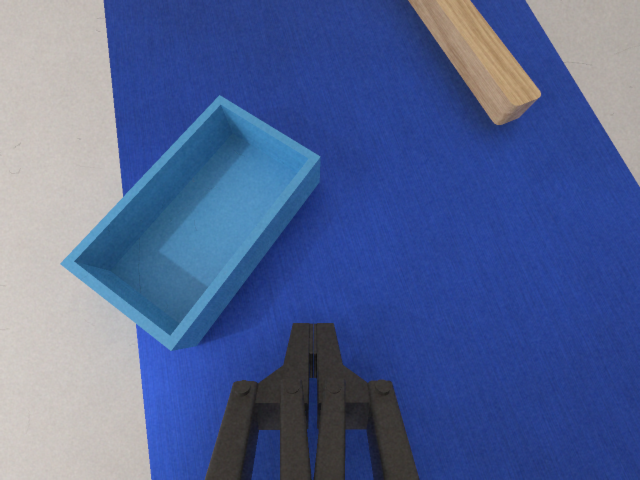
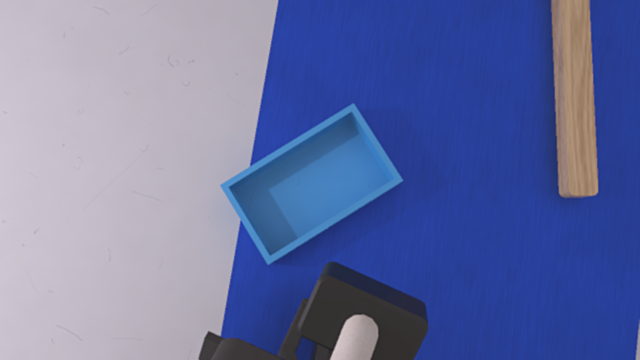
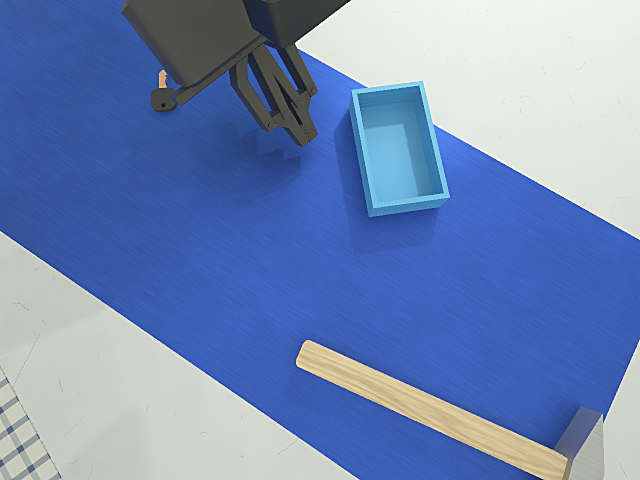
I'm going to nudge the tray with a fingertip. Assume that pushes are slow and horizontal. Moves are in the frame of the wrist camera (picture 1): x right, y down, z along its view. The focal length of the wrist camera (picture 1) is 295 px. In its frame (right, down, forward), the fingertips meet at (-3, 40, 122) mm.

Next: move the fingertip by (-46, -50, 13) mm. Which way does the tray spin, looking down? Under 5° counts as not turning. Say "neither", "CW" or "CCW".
neither
